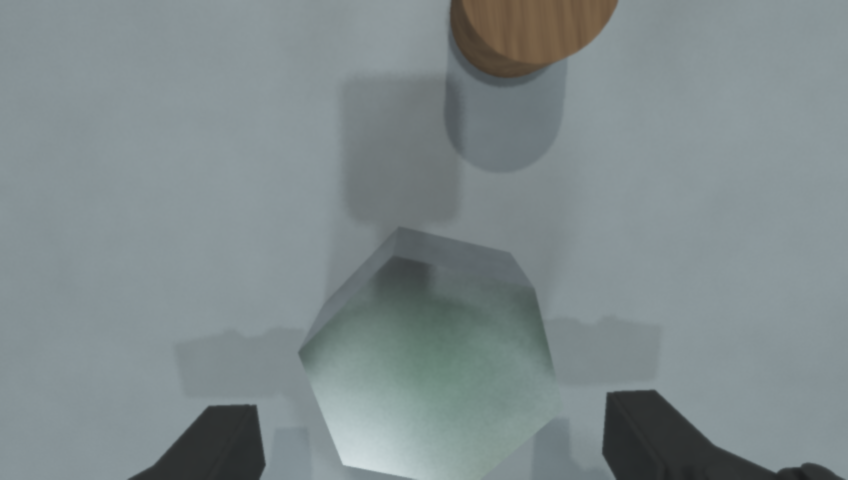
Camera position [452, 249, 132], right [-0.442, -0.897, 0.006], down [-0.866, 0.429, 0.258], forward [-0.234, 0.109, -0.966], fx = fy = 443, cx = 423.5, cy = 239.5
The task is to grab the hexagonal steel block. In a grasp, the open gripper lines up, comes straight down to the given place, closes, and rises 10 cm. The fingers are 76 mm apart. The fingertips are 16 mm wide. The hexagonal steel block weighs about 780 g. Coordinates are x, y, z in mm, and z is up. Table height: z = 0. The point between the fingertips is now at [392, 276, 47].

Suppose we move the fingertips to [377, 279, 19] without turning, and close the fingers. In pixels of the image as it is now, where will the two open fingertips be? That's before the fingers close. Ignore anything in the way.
[313, 410] and [572, 401]

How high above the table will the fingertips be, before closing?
19 mm

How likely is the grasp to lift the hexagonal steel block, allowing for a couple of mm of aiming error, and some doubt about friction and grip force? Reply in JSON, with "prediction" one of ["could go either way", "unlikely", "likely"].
{"prediction": "could go either way"}

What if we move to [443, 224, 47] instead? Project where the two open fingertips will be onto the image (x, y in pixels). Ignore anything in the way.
[357, 110] and [774, 94]

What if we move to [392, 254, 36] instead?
[356, 367] and [669, 356]
